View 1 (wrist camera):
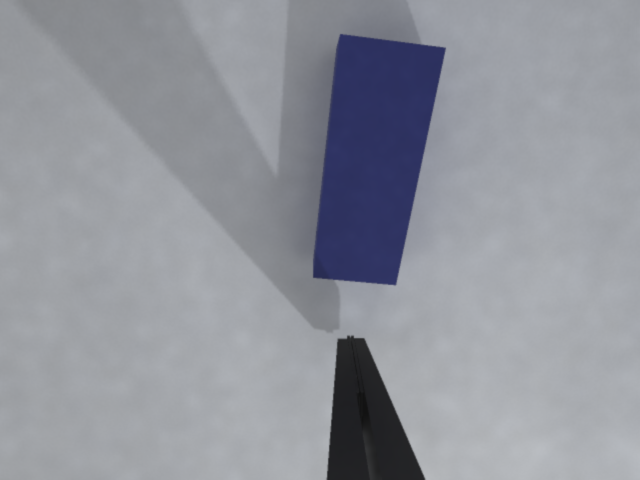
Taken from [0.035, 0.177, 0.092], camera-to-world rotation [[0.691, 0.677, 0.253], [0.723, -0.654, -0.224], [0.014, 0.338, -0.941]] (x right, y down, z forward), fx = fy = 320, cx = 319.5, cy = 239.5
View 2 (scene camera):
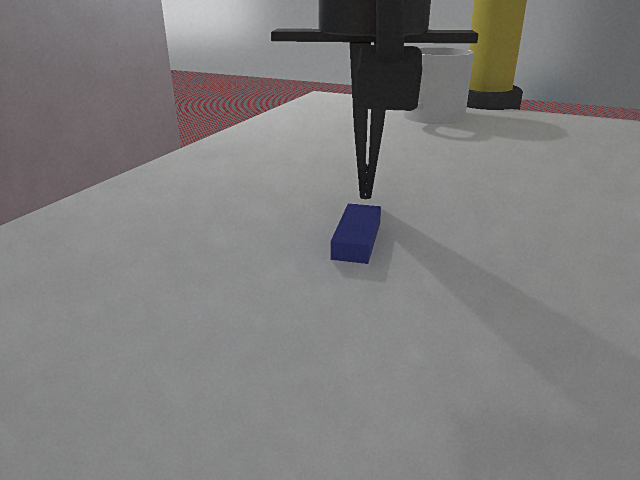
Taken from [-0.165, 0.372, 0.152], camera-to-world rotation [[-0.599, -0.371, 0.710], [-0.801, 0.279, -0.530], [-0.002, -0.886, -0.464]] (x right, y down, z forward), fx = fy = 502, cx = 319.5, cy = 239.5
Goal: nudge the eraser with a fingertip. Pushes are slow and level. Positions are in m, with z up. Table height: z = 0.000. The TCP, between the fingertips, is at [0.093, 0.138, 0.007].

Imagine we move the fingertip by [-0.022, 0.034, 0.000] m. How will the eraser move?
It slides, and turns counterclockwise by about 10° (seen from above).

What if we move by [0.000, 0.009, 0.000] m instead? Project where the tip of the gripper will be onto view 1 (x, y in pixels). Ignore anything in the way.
[372, 336]

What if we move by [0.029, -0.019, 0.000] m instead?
[365, 431]

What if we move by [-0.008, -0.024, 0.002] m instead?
[279, 386]
